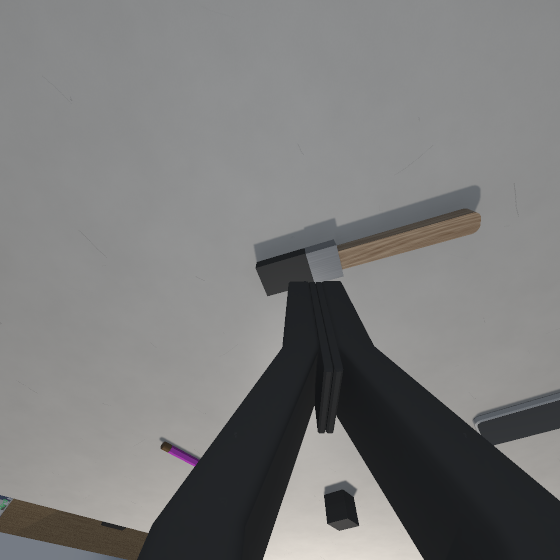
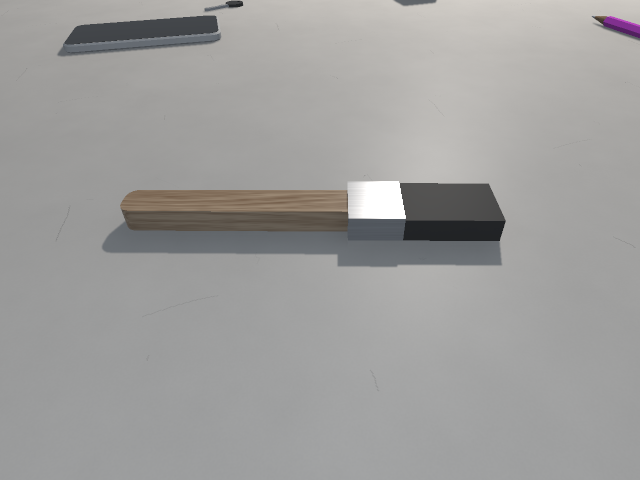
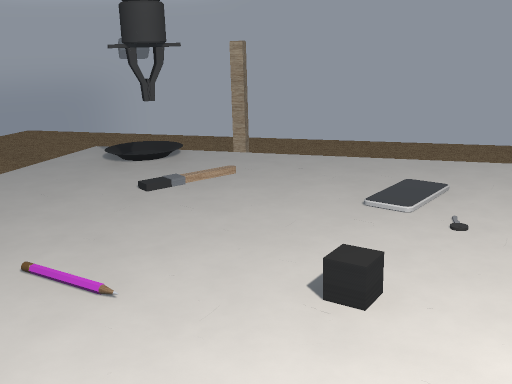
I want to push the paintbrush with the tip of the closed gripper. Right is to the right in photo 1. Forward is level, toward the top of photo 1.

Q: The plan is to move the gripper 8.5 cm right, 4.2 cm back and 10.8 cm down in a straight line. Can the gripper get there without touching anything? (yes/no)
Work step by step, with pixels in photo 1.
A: Path of the gripper's tip: (313, 310) to (403, 271)
Height above the table: 13.6 cm to 2.8 cm
Nothing is in the way.
Answer: yes
